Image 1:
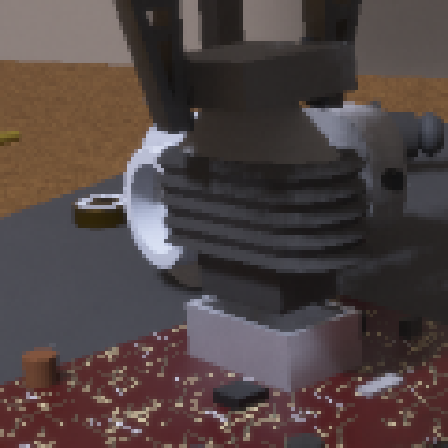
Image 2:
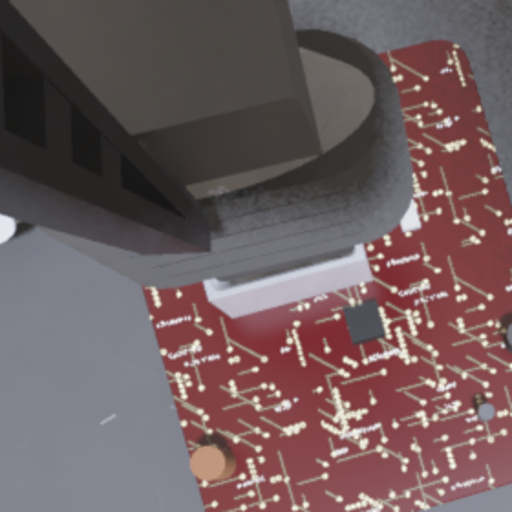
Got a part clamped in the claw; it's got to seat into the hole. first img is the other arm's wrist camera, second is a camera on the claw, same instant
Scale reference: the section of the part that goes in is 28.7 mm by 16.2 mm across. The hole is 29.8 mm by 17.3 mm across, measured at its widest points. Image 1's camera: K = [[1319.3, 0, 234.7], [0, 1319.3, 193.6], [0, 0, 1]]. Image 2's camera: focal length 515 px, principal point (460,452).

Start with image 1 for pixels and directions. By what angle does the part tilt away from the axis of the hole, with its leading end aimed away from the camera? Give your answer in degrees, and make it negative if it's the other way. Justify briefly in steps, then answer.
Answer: If it were straight, the part would be seen about 72° from end-on
It's seen about 74° from end-on
Its back end leans 74 - 72 = 2° further from the camera, so its leading end points nearer to the camera
Answer: -2
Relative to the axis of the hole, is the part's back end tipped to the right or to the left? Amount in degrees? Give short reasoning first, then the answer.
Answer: Leading end at (268,295)
50 mm back along its center line: (246,68)
If it were straight, that would be at (256,69)
The difference has a component of 10.3 px to the left
At about 4.75 px/mm, that's 10.3 / 4.75 = 2.2 mm
Its back end leans asin(2.2 / 50) = 3° that way, so its leading end points to the right
Answer: 3° left
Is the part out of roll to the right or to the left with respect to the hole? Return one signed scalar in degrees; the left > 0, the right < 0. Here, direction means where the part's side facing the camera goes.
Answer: +3
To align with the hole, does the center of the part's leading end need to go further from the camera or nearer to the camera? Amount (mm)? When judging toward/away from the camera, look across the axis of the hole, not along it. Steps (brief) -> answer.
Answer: Image 1: leading end at (268,295), hole at (270,306)
Image 2: leading end at (280,230), hole at (274,231)
Let g be the gap along the axis, d the offset away from image 1's camera, and s the offset to the right in image 1
s ≈ -0.3 mm
In image 1 it looks 2.4 mm out along the axis: 0.95 g + 0.32 d = 2.4
In image 2 it looks -0.5 mm out along the axis: 0.49 g + 0.75 d + 0.45 s = -0.5
Solving: g = 3.4 mm, d = -2.7 mm
Answer: 2.7 mm further
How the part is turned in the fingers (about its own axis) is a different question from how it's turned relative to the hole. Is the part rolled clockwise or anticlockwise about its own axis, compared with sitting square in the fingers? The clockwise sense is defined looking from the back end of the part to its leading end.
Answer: Anticlockwise
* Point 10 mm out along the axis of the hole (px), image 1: (268,263)
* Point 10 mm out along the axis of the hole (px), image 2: (258,207)
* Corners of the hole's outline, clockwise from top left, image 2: (193,210), (331,174), (353,252), (216,288)
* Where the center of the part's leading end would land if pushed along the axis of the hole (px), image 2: (285,237)
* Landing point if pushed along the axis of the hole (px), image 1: (269,310)
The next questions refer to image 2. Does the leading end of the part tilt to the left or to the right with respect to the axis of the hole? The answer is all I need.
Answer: Right
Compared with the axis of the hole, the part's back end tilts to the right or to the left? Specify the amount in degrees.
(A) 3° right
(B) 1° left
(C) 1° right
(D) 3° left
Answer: D
